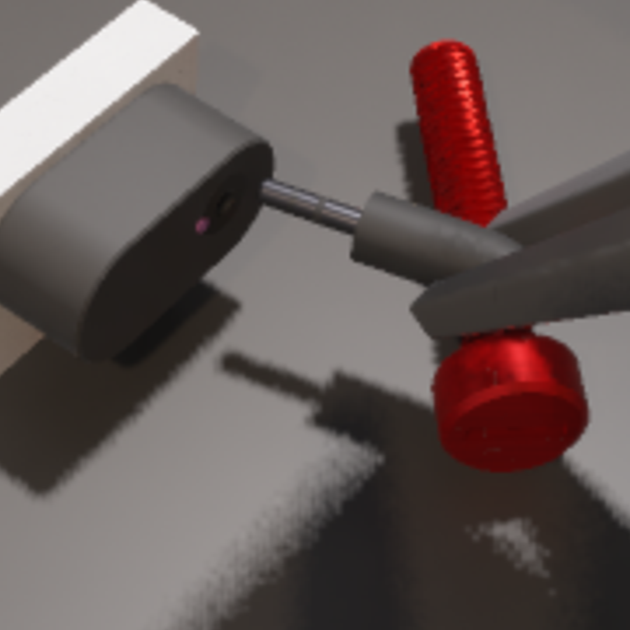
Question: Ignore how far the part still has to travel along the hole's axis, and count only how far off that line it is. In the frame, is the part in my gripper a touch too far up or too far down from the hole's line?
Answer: up
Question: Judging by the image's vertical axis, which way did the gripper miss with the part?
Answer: Up
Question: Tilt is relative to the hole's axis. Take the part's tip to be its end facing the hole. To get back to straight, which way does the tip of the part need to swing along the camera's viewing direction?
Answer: Away from the camera
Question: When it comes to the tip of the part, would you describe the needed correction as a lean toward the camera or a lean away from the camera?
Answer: Away
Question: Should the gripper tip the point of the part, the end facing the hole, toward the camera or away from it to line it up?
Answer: Away from it
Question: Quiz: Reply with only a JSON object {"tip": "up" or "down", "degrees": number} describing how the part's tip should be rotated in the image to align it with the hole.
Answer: {"tip": "up", "degrees": 12}
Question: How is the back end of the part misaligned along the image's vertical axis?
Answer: Tilted up
